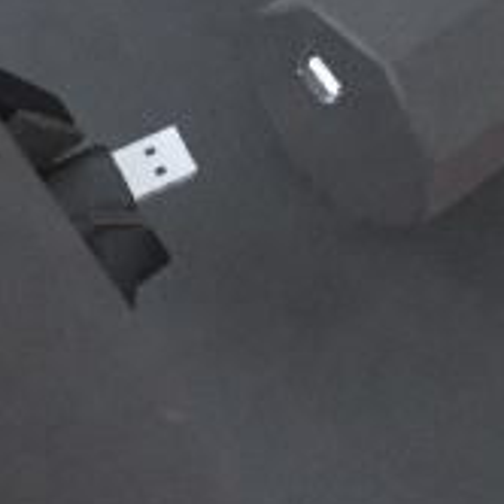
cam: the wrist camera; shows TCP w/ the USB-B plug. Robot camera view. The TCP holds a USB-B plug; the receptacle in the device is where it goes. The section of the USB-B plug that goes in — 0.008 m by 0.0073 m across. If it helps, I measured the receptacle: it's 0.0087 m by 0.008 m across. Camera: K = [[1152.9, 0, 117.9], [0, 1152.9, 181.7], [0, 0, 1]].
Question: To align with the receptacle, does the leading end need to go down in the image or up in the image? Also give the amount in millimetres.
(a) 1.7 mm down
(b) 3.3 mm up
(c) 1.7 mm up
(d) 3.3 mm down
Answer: a
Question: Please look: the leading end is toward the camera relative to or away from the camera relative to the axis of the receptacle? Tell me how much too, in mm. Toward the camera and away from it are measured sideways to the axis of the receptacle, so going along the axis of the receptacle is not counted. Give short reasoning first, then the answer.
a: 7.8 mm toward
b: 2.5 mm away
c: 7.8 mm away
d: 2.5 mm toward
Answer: Leading end at [181, 154], receptacle at [318, 78]
Gap along the axis ≈ 26.7 mm
Pushed straight in, it lands at [306, 74]
Its miss has a component of 7.5 px away from the camera
Scale that way ≈ 2.96 px/mm
Offset = 7.5 / 2.96 = 2.5 mm
So: b
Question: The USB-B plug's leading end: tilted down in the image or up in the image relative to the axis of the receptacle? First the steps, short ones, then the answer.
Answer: Leading end at [181, 154]
20 mm back along its center line: [70, 205]
If it were straight, that would be at [80, 219]
The difference has a component of 17.2 px up in the image
At about 6.46 px/mm, that's 17.2 / 6.46 = 2.7 mm
Its back end leans asin(2.7 / 20) = 8° that way, so its leading end points down in the image
So: Down
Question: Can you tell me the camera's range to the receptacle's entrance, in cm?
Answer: 19.4 cm
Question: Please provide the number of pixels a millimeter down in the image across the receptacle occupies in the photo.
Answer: 6.1
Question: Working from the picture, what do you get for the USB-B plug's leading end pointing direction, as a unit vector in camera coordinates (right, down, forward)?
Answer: [0.87, -0.40, 0.28]
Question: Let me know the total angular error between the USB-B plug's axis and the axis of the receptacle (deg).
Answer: 8 degrees
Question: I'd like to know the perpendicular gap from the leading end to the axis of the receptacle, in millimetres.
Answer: 3.0 mm
